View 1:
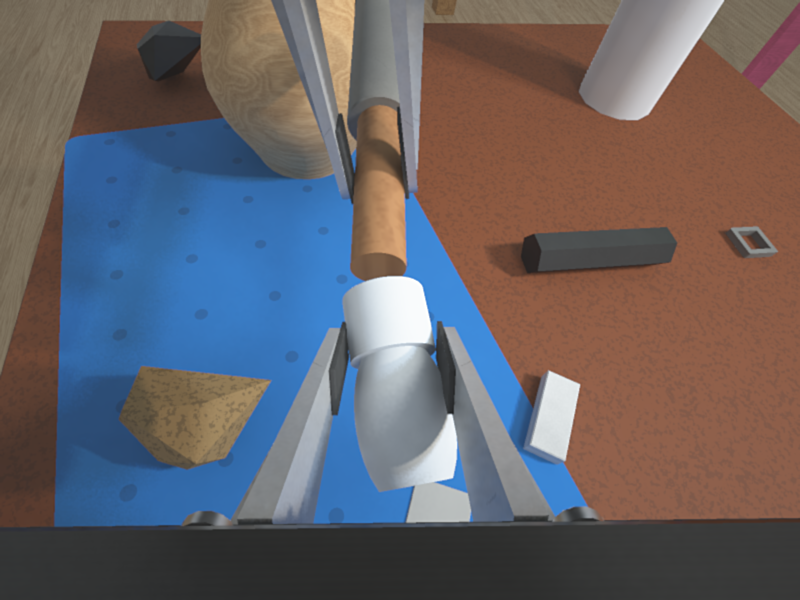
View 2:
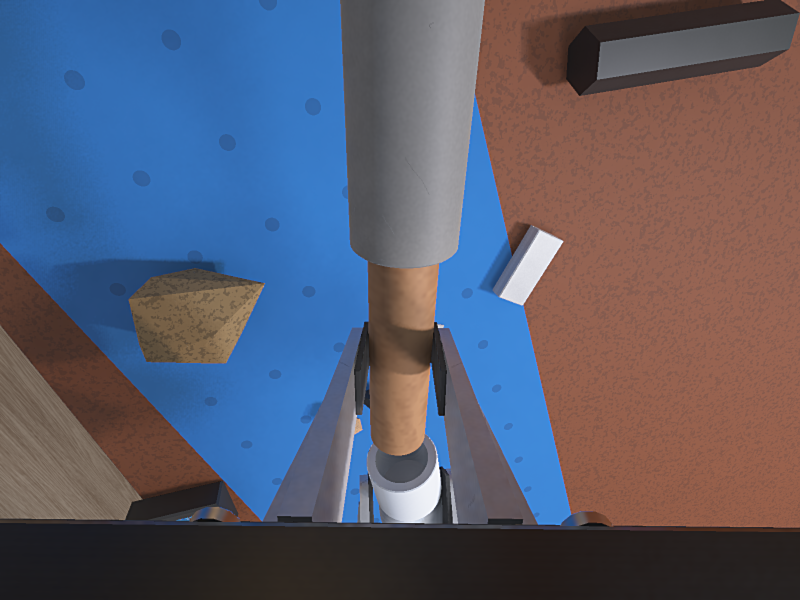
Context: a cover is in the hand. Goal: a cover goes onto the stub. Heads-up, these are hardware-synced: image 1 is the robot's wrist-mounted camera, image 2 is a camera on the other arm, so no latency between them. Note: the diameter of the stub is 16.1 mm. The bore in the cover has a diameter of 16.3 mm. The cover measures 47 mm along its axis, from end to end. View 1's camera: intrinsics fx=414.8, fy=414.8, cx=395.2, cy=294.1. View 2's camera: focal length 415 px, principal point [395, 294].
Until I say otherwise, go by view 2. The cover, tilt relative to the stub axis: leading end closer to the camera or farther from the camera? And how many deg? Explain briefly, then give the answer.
Leading end at [401, 457]
30 mm back along its center line: [412, 505]
If it were straight, that would be at [399, 513]
The difference has a component of 8.3 px farther from the camera
At about 2.79 px/mm, that's 8.3 / 2.79 = 3.0 mm
Its back end leans asin(3.0 / 30) = 6° that way, so its leading end points closer to the camera
Final answer: 6° closer
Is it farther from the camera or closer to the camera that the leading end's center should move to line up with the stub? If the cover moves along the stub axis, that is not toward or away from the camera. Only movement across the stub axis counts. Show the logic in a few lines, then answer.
View 2: leading end at [401, 457], stub at [397, 432]
View 1: leading end at [382, 295], stub at [378, 268]
Let g be the gap along the axis, d the offset away from view 2's camera, and s the offset to the right in view 2
s ≈ 1.5 mm
In view 2 it looks 7.2 mm out along the axis: 0.64 g - 0.76 d + 0.01 s = 7.2
In view 1 it looks 7.1 mm out along the axis: 0.84 g + 0.53 d - 0.09 s = 7.1
Solving: g = 9.5 mm, d = -1.4 mm
Final answer: Farther
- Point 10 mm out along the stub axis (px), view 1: [377, 299]
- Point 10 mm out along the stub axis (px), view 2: [396, 454]
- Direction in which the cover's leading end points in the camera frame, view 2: [-0.13, -0.79, -0.60]
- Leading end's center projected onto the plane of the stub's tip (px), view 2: [402, 436]
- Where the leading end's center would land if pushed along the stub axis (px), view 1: [382, 265]
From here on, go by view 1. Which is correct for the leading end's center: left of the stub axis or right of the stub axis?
Right
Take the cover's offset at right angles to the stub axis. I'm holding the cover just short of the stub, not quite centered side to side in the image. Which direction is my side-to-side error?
Rightward.
